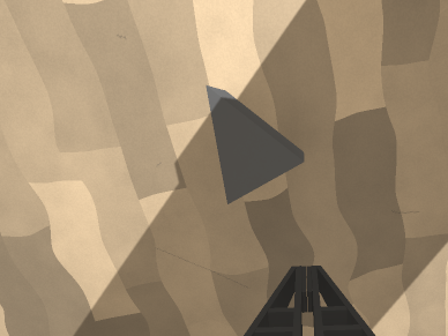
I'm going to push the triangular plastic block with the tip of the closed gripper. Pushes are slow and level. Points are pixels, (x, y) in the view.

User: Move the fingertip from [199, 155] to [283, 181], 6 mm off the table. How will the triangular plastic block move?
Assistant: It slides, and turns counterclockwise by about 55° (seen from above).

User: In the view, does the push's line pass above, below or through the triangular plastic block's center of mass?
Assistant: Below it

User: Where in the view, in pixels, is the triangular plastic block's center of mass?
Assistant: [252, 148]

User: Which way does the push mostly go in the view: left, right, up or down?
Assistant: right
